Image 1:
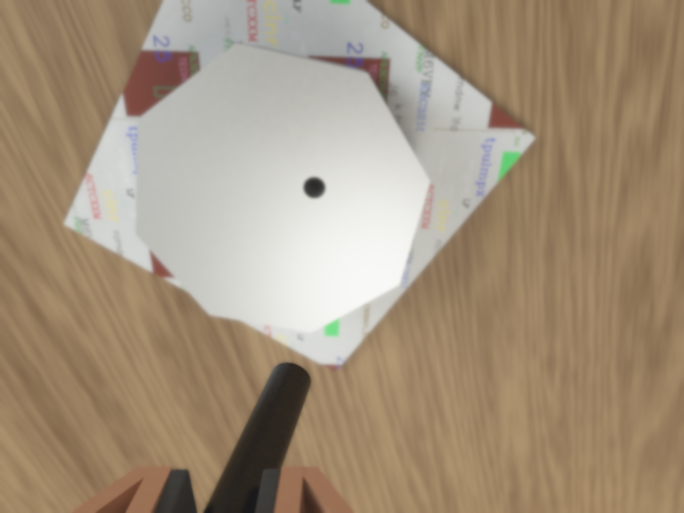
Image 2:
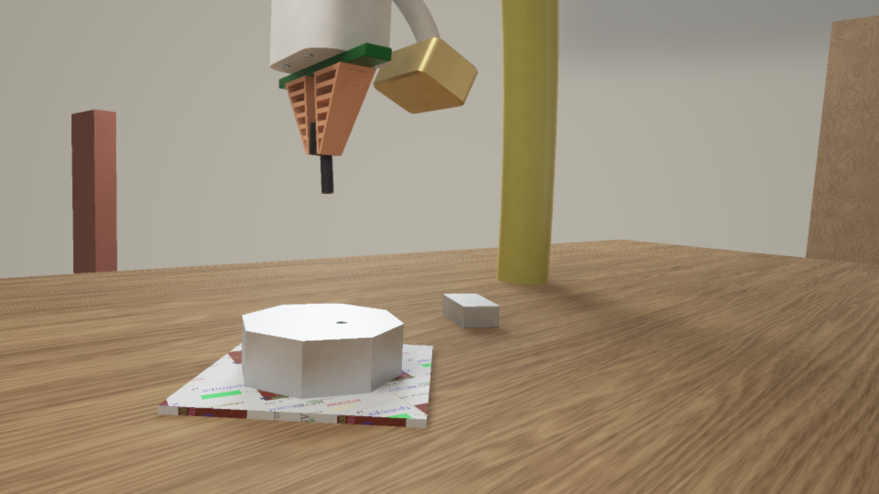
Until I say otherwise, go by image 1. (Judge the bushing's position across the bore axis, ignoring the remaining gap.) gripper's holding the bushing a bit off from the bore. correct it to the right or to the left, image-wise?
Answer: to the left
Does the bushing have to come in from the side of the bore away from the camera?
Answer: Yes
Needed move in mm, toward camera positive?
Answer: 11 mm
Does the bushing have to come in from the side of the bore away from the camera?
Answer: Yes
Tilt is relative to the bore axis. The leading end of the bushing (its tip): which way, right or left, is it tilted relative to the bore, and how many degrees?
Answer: Right, 9.8°
